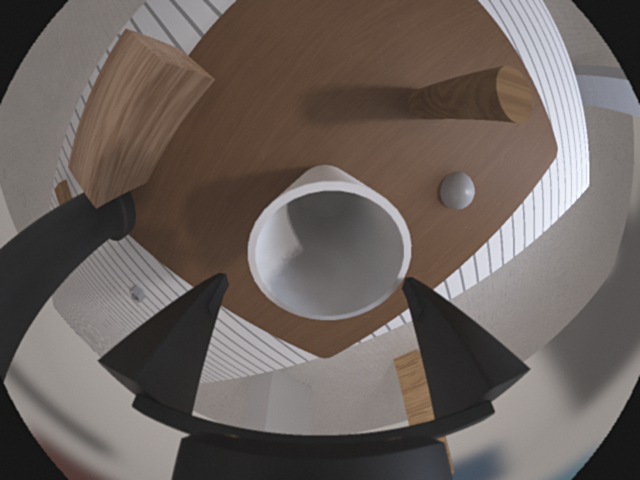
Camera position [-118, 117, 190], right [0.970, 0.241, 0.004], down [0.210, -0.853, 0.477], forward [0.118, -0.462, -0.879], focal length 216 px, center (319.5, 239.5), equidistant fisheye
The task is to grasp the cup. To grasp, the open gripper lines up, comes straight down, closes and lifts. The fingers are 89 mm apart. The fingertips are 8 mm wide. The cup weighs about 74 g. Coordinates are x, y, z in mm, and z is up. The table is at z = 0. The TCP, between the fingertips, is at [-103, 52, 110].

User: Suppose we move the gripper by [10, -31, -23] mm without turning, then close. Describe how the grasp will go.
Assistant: It slips out as the fingers close.

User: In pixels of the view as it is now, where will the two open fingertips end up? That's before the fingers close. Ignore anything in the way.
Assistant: [253, 295] and [385, 297]

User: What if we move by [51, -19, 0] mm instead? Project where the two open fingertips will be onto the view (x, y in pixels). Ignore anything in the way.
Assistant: [317, 322] and [452, 313]

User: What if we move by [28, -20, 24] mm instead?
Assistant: [270, 351] and [440, 343]

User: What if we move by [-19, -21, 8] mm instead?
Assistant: [194, 307] and [357, 318]

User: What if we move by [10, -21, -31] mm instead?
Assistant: [256, 277] and [388, 280]
